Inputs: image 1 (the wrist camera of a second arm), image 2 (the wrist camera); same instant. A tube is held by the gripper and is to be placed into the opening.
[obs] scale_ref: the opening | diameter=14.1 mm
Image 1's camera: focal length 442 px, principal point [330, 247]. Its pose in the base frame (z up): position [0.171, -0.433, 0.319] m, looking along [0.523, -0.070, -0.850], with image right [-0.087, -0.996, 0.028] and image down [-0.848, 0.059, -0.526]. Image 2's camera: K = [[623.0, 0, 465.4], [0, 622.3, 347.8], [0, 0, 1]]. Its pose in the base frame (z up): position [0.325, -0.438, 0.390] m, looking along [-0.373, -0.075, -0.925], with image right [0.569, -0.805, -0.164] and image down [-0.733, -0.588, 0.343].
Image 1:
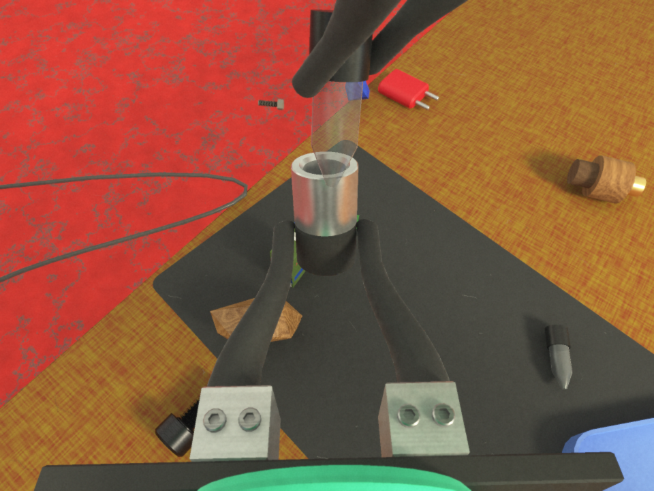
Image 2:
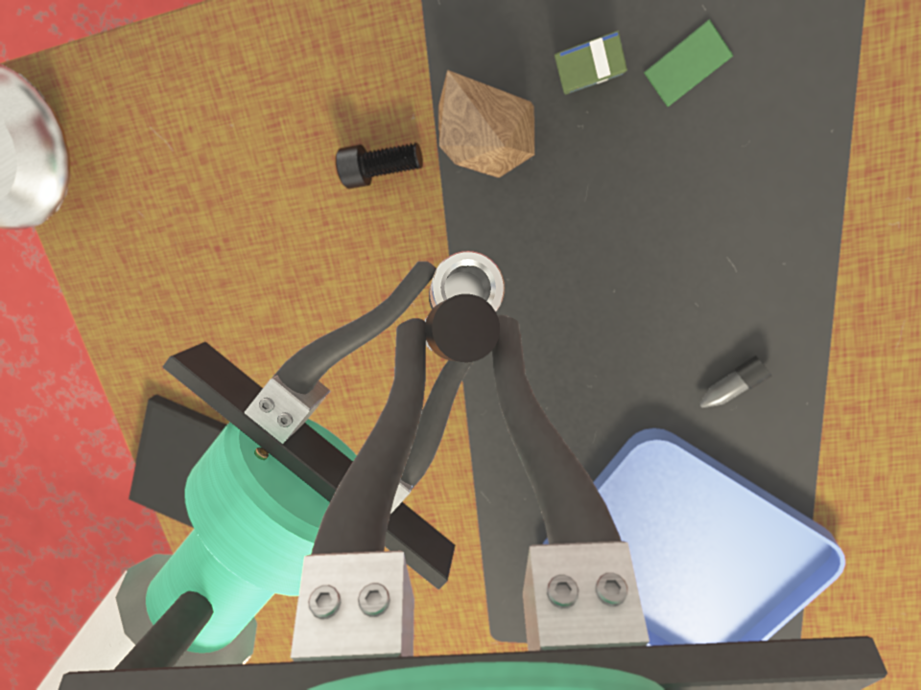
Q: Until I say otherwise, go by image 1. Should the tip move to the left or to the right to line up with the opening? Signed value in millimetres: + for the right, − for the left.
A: -2
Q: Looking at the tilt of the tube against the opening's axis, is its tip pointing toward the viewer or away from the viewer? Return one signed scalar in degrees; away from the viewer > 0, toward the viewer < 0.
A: -4.0
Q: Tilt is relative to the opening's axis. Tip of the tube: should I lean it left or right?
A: Right.
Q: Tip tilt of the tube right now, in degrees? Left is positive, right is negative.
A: +4.0°
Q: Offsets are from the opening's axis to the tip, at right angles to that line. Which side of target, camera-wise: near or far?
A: Near.
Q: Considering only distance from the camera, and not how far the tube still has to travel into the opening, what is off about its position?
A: It is too close to the camera
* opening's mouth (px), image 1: [324, 164]
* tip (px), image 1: [331, 184]
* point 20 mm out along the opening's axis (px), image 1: [323, 101]
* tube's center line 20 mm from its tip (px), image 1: [335, 115]
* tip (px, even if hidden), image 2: [438, 332]
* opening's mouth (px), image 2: [468, 287]
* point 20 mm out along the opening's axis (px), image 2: [474, 281]
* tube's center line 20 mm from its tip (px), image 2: [449, 330]
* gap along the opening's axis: 0 mm
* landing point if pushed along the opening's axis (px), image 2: [438, 332]
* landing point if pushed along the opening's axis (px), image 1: [331, 185]
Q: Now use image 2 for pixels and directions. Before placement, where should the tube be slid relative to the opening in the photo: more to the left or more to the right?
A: It should be slid more to the right.
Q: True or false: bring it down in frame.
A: False
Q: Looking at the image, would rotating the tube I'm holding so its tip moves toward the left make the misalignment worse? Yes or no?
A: Yes
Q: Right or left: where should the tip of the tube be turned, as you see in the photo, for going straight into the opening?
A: right
